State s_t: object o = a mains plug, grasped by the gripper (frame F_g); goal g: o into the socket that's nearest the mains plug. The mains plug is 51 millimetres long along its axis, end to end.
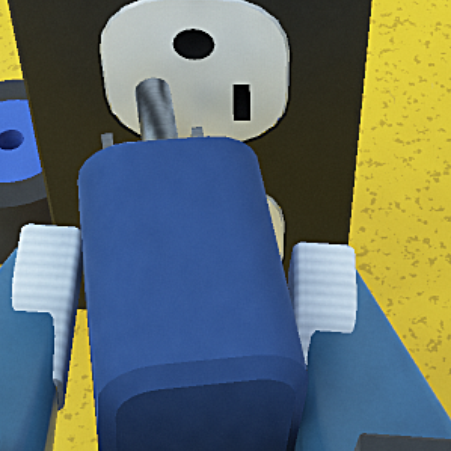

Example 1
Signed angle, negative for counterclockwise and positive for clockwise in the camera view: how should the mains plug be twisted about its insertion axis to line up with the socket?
-4°
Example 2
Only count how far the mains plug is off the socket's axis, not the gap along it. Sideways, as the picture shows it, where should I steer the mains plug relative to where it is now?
Further right
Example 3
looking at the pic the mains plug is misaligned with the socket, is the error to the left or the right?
to the left
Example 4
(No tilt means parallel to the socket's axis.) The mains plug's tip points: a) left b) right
a
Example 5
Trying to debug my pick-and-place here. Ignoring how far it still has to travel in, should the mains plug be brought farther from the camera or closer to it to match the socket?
Closer
